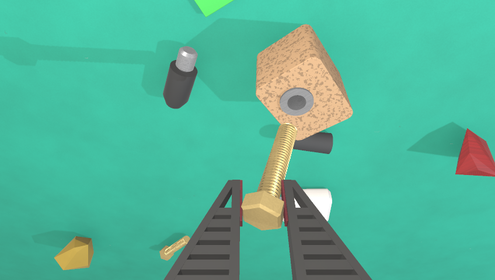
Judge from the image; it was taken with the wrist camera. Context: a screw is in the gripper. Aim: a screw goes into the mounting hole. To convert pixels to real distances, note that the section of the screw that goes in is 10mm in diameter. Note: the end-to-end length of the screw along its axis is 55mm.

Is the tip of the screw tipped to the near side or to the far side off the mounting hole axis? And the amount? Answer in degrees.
4° to the far side
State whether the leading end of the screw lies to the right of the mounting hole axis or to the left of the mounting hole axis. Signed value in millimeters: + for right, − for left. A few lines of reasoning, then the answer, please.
Tip at (288, 129), mounting hole at (296, 102)
Gap along the axis ≈ 23.9 mm
Pushed straight in, it lands at (285, 101)
Its miss has a component of 11.0 px left
Scale that way ≈ 1.77 px/mm
Offset = 11.0 / 1.77 = 6.2 mm
So: -6.2
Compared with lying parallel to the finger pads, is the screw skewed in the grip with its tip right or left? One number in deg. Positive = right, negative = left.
17
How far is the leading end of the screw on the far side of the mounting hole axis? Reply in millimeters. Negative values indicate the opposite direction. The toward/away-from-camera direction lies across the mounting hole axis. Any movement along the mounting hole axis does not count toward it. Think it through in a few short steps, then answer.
Tip at (288, 129), mounting hole at (296, 102)
Gap along the axis ≈ 23.9 mm
Pushed straight in, it lands at (285, 101)
Its miss has a component of 2.5 px to the near side
Scale that way ≈ 1.39 px/mm
Offset = 2.5 / 1.39 = 1.8 mm
So: -1.8
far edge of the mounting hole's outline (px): (297, 110)
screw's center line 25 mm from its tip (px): (277, 164)
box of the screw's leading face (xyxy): [279, 122, 297, 136]
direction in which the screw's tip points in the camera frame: [0.30, -0.65, 0.70]
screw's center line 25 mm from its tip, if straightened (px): (291, 166)
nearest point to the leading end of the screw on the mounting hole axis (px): (300, 131)
